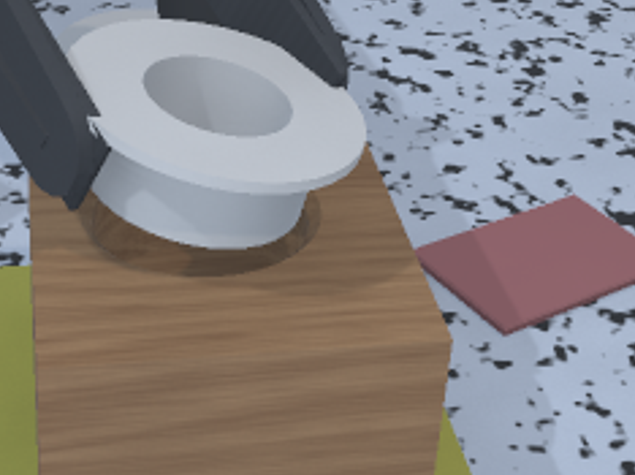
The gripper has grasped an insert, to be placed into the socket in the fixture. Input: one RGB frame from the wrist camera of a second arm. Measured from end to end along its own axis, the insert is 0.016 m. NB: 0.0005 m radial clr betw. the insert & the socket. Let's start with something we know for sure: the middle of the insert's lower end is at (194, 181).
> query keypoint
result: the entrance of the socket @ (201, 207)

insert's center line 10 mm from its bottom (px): (209, 129)
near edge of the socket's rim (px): (199, 269)
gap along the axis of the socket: 9.8 mm
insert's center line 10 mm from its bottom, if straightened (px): (196, 127)
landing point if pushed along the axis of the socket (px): (192, 233)

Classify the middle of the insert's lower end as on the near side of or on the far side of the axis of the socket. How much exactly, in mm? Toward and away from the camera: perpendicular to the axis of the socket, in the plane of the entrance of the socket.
7.8 mm to the near side

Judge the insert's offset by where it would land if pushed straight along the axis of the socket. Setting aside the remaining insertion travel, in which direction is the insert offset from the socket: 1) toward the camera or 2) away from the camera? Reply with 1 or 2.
1

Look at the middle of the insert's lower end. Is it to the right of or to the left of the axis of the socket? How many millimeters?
1.3 mm left

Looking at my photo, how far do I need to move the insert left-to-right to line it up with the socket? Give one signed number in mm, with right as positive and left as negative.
+1.3 mm
